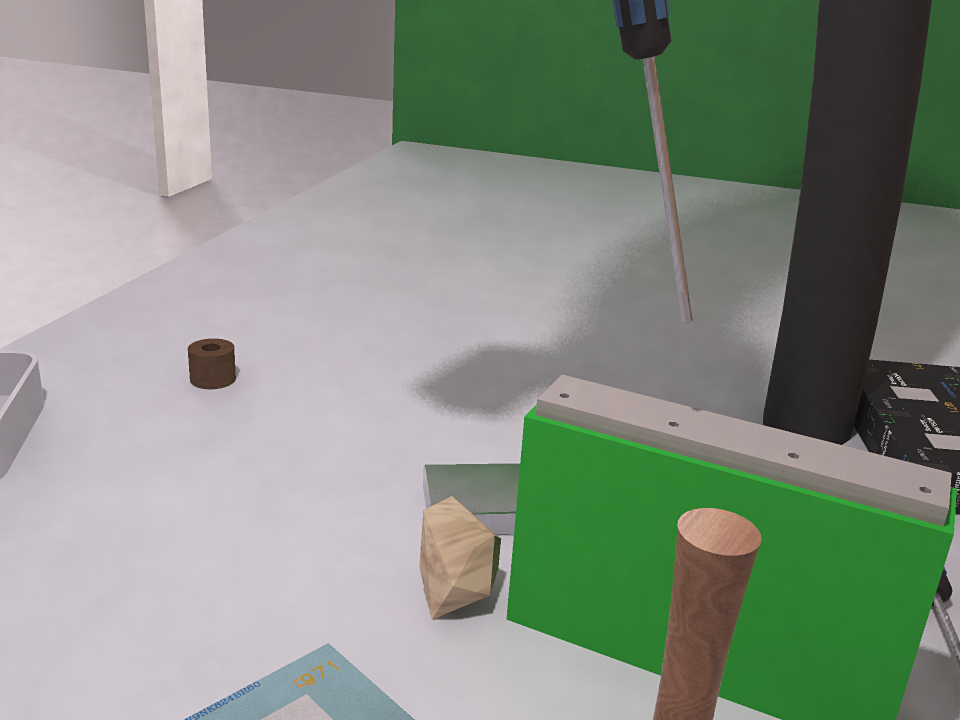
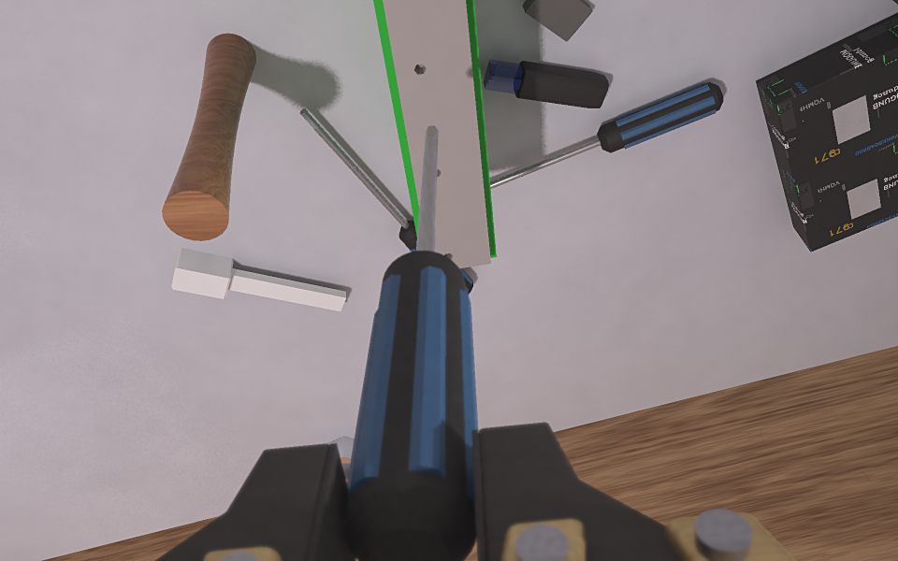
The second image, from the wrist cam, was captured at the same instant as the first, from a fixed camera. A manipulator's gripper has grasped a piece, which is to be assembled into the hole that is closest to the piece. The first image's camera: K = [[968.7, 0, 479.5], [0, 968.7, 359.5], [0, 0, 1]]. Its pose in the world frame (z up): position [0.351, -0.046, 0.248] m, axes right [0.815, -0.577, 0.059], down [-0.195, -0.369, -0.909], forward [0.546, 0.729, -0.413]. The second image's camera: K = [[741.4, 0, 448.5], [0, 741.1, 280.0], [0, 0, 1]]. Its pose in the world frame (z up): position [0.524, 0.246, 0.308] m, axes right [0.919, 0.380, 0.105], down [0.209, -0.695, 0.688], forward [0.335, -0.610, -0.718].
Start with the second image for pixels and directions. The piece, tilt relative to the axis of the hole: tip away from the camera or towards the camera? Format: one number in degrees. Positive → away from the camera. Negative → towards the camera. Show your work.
If it were straight, the piece would be seen about 33° from end-on
It's seen about 18° from end-on
Its back end leans 33 - 18 = 15° towards the camera, so its tip points away from the camera
Answer: 15

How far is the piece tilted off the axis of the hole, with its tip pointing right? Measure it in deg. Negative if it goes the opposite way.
4

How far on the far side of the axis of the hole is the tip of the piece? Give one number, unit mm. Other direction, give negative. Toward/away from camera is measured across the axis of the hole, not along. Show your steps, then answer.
The second image: tip at [432, 131], hole at [420, 69]
The first image: tip at [687, 321], hole at [673, 424]
Let g be the gap along the axis, d the offset away from the second image's camera, and s the offset to the right in the second image
s ≈ 0.5 mm
In the second image it looks 16.5 mm out along the axis: 0.47 g + 0.88 d = 16.5
In the first image it looks 33.6 mm out along the axis: 0.89 g - 0.08 d + 0.44 s = 33.6
Solving: g = 37.4 mm, d = -1.2 mm
Answer: -1.2

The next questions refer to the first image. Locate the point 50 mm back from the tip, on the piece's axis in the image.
[665, 170]

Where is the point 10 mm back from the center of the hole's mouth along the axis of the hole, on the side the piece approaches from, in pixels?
[678, 398]

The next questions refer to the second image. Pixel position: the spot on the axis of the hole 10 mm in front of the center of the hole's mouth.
[422, 85]

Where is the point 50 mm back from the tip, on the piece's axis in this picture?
[428, 202]

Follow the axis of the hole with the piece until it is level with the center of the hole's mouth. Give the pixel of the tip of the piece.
[421, 65]

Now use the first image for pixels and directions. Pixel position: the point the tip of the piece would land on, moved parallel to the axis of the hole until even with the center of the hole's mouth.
[671, 422]

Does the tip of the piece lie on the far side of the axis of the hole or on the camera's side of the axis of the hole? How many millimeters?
Far side, 0.7 mm

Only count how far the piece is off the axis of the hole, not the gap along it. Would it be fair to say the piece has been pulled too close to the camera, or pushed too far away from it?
pushed
